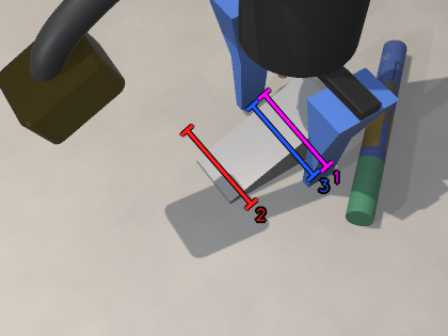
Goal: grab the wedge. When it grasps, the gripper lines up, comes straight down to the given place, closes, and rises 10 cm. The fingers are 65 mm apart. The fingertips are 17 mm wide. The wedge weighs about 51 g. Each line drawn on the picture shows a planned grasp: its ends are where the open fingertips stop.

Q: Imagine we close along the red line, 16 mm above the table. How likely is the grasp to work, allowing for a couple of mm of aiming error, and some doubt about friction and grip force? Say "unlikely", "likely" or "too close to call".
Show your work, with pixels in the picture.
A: Open fingertips: (187, 130) and (251, 204)
Way in: clear.
Between the pads: nothing. They close 8 mm short of it.
Answer: unlikely
